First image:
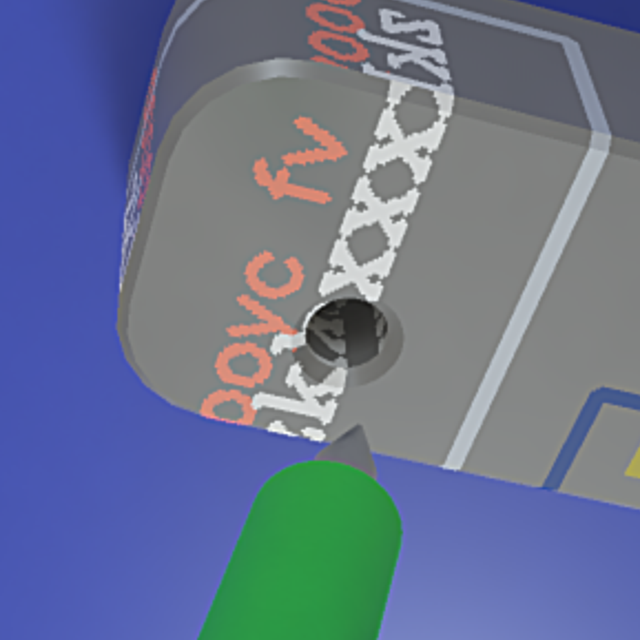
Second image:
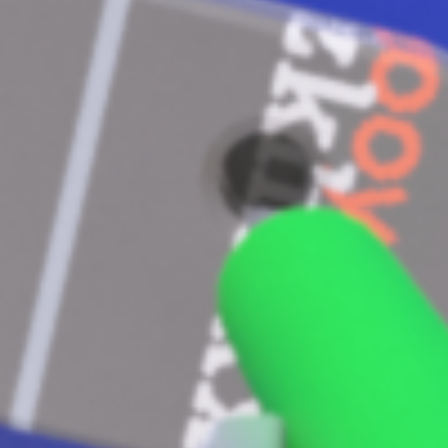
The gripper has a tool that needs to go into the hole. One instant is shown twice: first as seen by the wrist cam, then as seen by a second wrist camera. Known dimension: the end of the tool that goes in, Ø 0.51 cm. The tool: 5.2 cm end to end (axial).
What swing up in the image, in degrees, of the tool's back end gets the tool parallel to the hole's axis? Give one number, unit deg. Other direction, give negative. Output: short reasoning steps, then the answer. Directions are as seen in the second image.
Leading end at (257, 213)
30 mm back along its center line: (364, 388)
If it were straight, that would be at (236, 300)
The difference has a component of 93.3 px down in the image
At about 18.89 px/mm, that's 93.3 / 18.89 = 4.9 mm
Its back end leans asin(4.9 / 30) = 9° that way, so its leading end points up in the image
Answer: +9
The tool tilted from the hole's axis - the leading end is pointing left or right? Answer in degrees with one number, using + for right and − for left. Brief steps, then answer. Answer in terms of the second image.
Leading end at (257, 213)
30 mm back along its center line: (364, 388)
If it were straight, that would be at (236, 300)
The difference has a component of 127.3 px right
At about 19.33 px/mm, that's 127.3 / 19.33 = 6.6 mm
Its back end leans asin(6.6 / 30) = 13° that way, so its leading end points left
Answer: -13
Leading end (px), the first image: (358, 428)
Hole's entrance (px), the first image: (347, 341)
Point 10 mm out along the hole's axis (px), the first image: (354, 413)
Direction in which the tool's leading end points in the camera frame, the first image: [0.23, -0.54, 0.81]
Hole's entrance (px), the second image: (266, 181)
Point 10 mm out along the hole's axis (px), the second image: (261, 201)
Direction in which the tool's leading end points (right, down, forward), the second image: [-0.23, -0.37, 0.90]
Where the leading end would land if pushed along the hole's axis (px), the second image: (264, 187)
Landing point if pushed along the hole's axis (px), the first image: (349, 337)
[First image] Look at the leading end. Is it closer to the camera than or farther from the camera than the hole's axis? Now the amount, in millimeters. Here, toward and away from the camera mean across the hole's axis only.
0.4 mm closer
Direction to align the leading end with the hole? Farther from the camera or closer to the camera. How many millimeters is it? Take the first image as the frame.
0.4 mm farther
